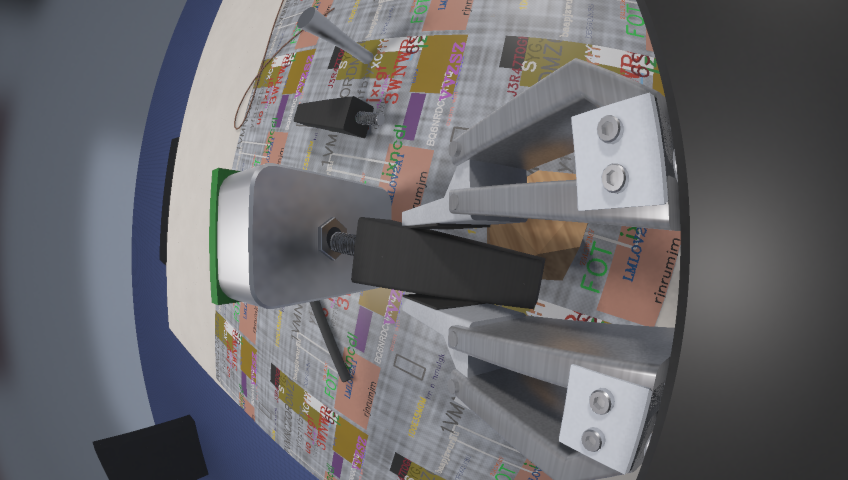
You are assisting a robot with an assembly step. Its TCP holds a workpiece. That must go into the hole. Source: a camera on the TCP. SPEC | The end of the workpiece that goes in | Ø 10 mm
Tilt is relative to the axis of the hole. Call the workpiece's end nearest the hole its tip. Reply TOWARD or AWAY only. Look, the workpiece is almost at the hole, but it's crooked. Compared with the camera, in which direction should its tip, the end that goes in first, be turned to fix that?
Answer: AWAY
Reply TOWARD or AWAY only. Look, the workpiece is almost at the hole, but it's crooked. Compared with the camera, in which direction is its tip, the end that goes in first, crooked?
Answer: TOWARD
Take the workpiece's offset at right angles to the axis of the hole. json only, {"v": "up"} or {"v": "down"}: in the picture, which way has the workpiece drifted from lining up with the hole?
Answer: {"v": "down"}
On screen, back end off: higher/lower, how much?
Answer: Lower, 9.0°
